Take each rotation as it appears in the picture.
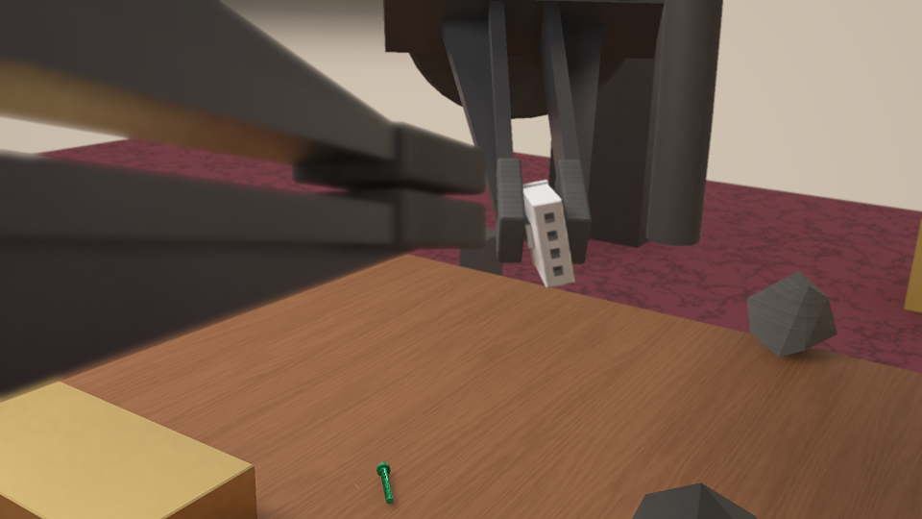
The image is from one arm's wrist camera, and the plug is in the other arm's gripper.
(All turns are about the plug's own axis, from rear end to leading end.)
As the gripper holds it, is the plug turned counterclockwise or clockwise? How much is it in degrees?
Counterclockwise, 12 degrees

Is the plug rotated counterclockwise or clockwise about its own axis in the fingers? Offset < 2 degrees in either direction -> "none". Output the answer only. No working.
Counterclockwise
